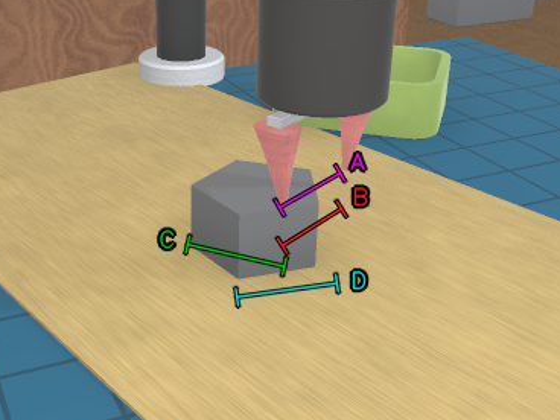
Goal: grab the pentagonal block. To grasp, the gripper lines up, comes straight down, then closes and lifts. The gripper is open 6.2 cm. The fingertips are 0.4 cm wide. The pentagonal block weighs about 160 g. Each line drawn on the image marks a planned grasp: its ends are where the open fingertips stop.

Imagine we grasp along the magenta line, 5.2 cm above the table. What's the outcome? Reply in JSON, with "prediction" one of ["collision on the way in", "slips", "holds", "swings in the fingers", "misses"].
{"prediction": "misses"}
